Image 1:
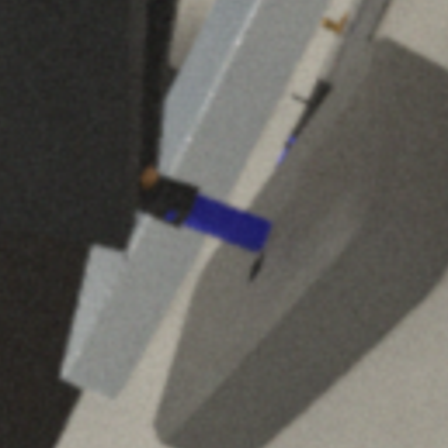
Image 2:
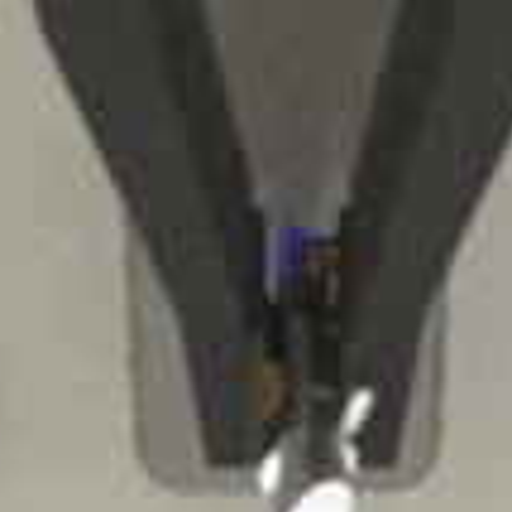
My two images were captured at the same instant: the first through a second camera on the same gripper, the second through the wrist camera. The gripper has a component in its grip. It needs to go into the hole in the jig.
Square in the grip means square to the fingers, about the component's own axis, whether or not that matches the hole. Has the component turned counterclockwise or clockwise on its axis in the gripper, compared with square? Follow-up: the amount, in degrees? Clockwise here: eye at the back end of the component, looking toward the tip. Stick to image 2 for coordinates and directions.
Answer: Hard to tell from this view: probably between 54.0° clockwise and 19.0° clockwise. I'd look again from closer, or from another side.
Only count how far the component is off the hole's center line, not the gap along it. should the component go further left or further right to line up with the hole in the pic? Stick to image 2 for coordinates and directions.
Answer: further right
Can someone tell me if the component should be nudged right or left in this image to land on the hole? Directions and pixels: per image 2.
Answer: It should be nudged right.
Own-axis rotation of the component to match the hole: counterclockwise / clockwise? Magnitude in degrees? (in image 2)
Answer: Can't tell exactly from this view: probably between 18.0° counterclockwise and 54.0° counterclockwise. I'd look again from closer, or from another side.
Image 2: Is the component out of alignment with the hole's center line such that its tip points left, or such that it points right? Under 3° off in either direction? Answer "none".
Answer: none
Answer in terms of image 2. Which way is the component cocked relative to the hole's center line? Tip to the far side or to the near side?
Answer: Near side
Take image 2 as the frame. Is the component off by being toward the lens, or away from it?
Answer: Toward the lens, 2.4 mm.
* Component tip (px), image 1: (264, 238)
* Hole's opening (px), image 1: (256, 267)
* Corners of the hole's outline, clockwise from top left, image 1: (266, 247), (260, 270), (246, 288), (251, 265)
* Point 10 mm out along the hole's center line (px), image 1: (199, 241)
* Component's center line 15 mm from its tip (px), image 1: (177, 204)
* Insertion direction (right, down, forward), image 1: [0.90, 0.43, 0.01]
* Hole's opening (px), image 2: (329, 254)
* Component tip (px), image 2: (294, 240)
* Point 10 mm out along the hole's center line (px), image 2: (331, 279)
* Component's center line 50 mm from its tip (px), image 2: (306, 434)
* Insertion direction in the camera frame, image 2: [-0.01, -0.38, 0.92]
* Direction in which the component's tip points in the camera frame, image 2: [-0.03, -0.46, 0.89]
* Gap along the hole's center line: 0.04 cm
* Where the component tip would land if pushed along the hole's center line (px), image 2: (294, 239)
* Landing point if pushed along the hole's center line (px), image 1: (267, 239)
